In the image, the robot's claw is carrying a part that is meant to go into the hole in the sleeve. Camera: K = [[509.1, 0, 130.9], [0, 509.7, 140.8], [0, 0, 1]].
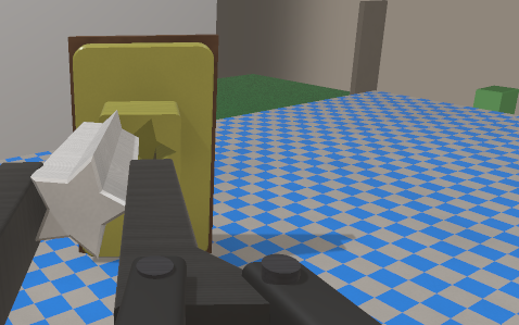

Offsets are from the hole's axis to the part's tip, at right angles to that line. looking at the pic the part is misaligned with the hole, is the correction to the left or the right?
to the right

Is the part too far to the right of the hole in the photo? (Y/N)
N

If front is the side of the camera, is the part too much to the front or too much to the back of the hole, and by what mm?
Too much to the front, 5 mm.

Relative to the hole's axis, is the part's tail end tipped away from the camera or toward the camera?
toward

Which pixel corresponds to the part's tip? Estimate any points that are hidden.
x=109, y=138

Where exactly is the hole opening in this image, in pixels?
x=140, y=152

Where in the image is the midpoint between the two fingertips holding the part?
x=88, y=192

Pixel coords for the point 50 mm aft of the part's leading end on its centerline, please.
x=96, y=166

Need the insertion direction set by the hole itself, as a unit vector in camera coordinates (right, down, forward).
[0.03, -0.29, 0.96]

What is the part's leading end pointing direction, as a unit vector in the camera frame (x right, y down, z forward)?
[0.02, -0.16, 0.99]

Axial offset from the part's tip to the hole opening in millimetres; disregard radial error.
5 mm

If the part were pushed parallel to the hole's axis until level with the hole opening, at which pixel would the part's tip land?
x=110, y=134
